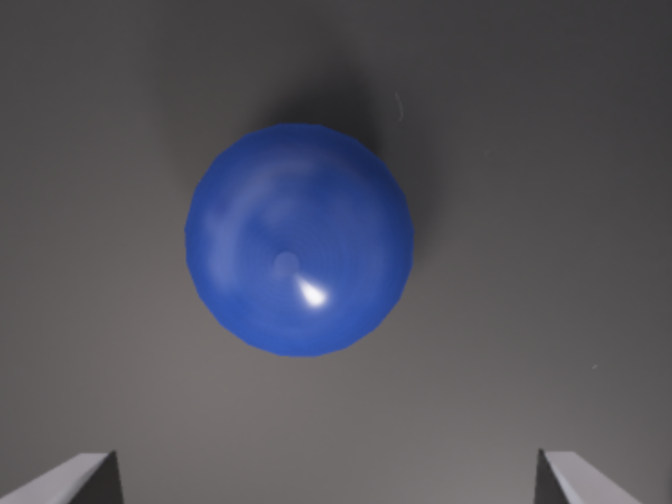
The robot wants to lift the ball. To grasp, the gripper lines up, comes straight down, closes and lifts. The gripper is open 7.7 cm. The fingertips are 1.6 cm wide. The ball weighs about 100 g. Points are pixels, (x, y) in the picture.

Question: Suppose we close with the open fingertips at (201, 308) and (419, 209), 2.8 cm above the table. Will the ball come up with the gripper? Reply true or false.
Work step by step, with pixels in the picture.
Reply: Way in: clear.
The fingers overlap it by 4.1 cm from their tips.
Width at the pads: 6.9 cm
Once gripped, the pads press on it head-on.
Weight: about 100 g
Center of mass: (301, 244), 0.6 cm horizontally from the middle of where it's gripped
The pads can hold that.
Answer: true
